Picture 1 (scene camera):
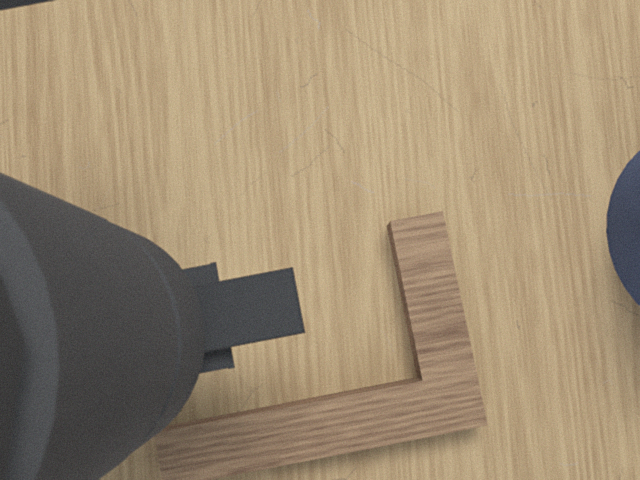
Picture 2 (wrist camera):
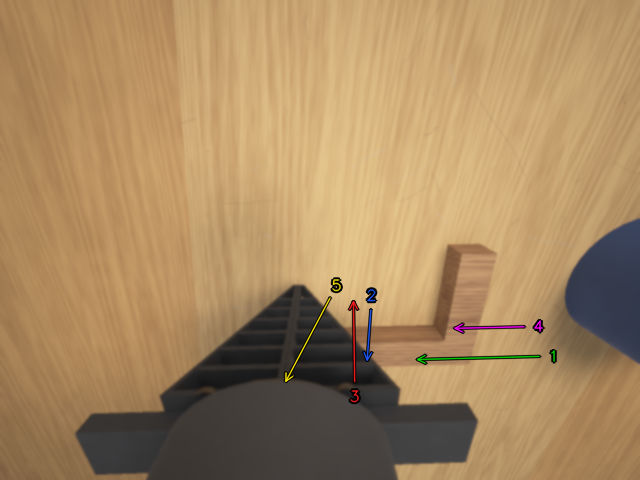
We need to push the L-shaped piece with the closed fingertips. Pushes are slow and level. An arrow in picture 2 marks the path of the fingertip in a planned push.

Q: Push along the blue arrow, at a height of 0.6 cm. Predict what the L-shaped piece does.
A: It slides, and turns counterclockwise by about 20° (seen from above).
